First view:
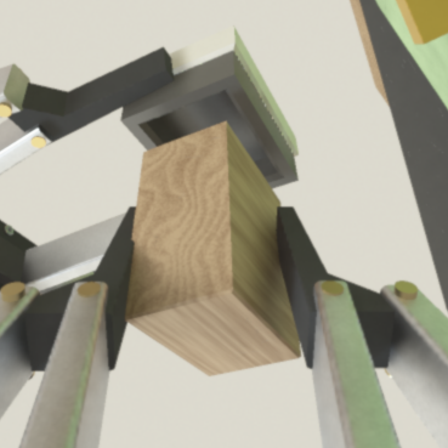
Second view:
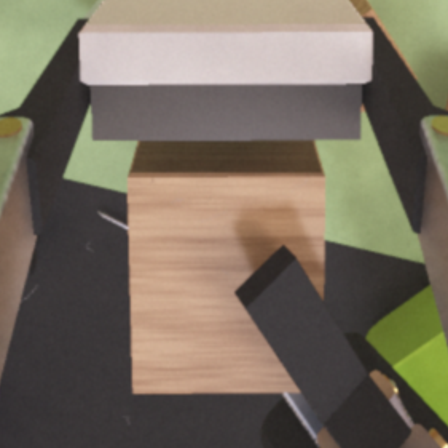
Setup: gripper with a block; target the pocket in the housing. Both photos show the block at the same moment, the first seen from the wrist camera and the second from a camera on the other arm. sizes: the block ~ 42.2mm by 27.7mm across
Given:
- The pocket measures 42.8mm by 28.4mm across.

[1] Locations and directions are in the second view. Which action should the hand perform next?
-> It's lined up and straight, so guide it straight in.

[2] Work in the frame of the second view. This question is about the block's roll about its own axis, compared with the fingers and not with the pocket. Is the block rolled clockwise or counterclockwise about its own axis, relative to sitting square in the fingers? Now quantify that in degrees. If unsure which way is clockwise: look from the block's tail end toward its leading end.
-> 27° counterclockwise

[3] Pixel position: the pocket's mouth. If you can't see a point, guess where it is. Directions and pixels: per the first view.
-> (215, 152)

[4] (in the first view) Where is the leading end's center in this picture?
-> (216, 176)

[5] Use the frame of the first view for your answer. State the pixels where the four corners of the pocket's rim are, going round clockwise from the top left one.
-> (145, 126), (225, 94), (278, 176), (207, 199)

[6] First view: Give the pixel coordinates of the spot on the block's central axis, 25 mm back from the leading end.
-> (217, 244)

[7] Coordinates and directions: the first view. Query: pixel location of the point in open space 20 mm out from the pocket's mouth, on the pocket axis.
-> (216, 200)

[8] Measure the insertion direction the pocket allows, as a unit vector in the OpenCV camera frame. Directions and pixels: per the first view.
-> [-0.02, -0.70, 0.71]

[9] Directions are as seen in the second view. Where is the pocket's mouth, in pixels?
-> (226, 99)

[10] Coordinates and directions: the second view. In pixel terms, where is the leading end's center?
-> (226, 142)

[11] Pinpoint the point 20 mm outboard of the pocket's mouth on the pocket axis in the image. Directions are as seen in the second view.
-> (226, 180)

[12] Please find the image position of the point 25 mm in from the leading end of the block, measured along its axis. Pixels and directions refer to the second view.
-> (226, 242)

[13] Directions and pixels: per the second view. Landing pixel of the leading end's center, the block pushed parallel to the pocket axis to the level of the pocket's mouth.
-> (225, 99)

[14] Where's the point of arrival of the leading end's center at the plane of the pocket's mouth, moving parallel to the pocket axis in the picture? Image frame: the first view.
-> (215, 152)
